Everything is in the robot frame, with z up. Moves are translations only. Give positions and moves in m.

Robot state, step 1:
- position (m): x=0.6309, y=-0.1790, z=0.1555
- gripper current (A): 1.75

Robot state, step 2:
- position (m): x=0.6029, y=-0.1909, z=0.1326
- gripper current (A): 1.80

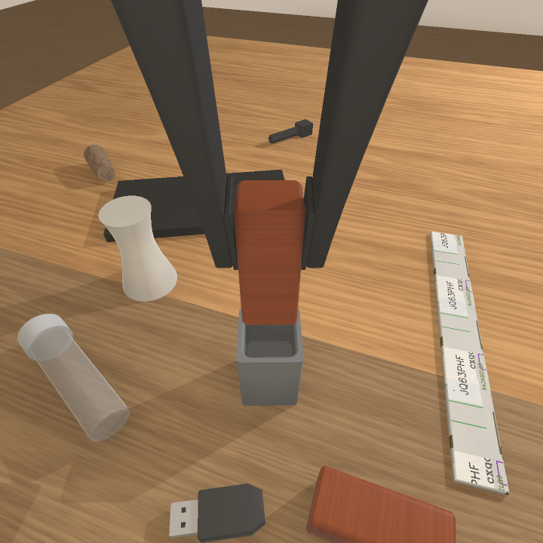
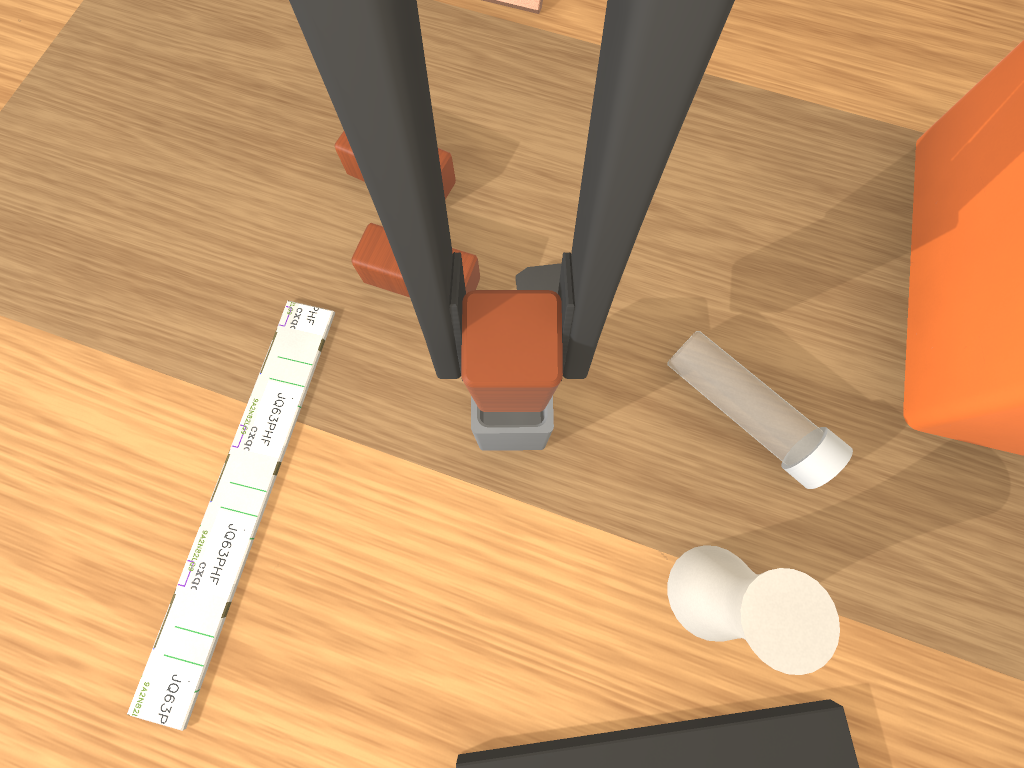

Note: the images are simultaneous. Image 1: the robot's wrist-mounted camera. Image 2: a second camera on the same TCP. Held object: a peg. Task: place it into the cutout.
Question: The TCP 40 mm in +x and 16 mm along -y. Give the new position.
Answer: x=0.6429, y=-0.2069, z=0.1326
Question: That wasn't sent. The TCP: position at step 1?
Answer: x=0.6309, y=-0.1790, z=0.1555
